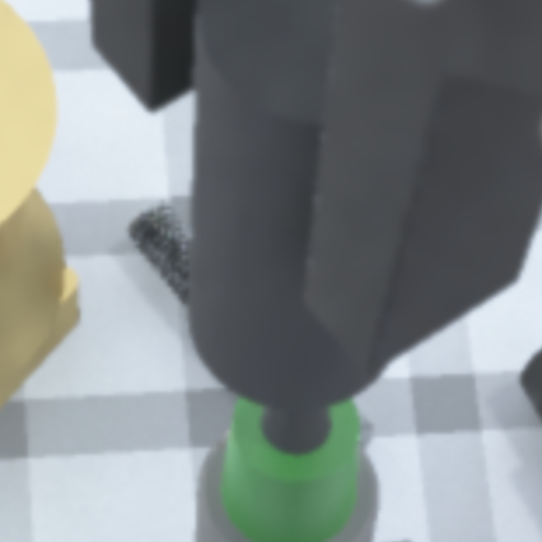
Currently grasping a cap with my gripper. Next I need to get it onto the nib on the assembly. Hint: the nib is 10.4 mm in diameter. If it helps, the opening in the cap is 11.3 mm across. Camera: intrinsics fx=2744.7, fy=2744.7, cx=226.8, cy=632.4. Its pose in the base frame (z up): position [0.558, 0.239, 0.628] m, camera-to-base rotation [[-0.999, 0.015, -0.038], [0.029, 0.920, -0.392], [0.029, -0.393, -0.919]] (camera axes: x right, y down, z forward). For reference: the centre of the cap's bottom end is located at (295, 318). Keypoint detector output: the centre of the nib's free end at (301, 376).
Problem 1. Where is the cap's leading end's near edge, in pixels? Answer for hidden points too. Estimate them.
(284, 413)
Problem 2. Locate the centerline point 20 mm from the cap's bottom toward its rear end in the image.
(312, 147)
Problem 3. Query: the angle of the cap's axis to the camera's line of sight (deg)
30
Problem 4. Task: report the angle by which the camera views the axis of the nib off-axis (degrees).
29
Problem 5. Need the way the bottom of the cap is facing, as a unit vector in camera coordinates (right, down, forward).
[-0.03, 0.39, 0.92]
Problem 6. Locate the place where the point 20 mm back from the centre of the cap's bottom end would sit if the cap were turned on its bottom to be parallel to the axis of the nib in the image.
(312, 147)
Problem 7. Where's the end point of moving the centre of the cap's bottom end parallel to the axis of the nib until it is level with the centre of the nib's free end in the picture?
(284, 424)
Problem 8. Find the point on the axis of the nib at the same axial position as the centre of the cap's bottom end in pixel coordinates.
(313, 266)
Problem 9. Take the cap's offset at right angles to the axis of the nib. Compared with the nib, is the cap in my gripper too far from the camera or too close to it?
It's too close to the camera.
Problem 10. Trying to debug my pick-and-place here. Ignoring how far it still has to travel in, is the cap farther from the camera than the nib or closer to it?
Closer
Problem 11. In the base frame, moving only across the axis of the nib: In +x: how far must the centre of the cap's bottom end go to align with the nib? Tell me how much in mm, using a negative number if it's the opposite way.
-1.4
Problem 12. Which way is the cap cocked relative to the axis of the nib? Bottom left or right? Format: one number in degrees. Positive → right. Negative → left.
0
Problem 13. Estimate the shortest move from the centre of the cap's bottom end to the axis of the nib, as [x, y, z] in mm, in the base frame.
[-1.4, -3.9, 0.0]
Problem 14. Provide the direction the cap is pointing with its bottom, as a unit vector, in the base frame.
[0.00, 0.00, -1.00]
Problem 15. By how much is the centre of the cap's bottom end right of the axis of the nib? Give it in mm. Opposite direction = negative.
-0.9
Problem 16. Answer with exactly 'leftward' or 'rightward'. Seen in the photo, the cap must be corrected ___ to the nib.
rightward
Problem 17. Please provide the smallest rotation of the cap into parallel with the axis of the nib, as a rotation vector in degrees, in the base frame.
[0, 0, 0]
